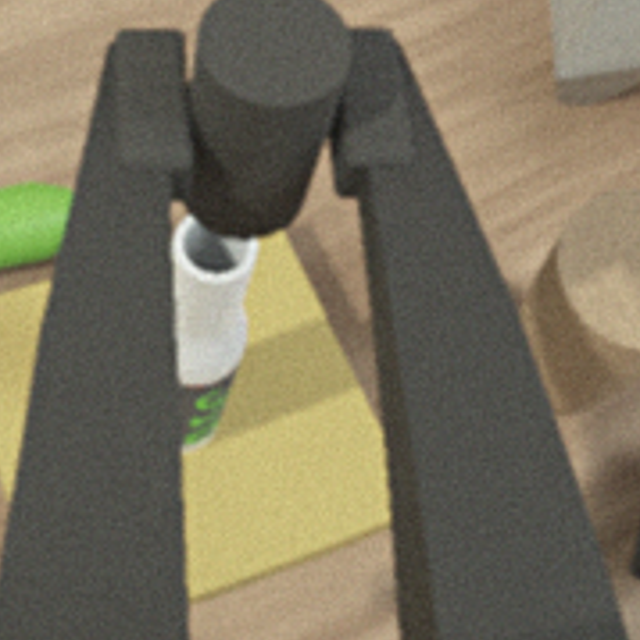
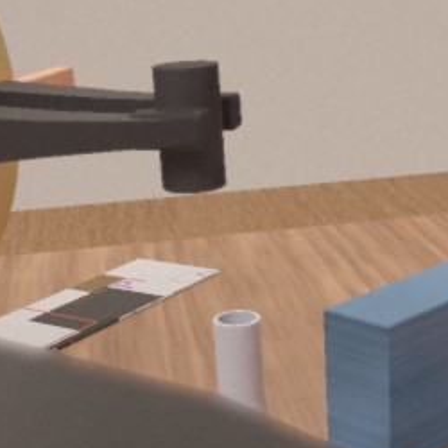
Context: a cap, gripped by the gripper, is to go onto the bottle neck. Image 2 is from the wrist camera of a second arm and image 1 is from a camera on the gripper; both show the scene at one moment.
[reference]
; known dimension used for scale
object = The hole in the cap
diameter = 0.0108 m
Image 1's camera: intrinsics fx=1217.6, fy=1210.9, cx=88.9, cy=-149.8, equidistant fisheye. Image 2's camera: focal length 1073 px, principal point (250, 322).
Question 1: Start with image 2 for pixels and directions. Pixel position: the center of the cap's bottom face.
(194, 186)
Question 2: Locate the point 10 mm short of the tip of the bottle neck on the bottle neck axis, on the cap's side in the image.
(233, 274)
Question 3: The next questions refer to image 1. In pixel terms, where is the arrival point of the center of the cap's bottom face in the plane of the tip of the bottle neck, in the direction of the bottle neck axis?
(214, 298)
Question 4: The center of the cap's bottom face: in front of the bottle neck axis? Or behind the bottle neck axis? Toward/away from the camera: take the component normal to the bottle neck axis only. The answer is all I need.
In front
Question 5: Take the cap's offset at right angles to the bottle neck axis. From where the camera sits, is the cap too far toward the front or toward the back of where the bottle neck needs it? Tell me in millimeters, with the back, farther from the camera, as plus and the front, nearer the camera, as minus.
-7.4 mm
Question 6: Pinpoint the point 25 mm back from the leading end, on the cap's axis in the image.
(274, 41)
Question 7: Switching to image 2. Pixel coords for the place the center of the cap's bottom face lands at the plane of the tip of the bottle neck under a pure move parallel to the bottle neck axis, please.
(204, 315)
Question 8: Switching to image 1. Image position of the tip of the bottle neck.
(215, 244)
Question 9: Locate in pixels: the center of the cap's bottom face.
(242, 184)
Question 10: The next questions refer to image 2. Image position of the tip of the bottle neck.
(236, 318)
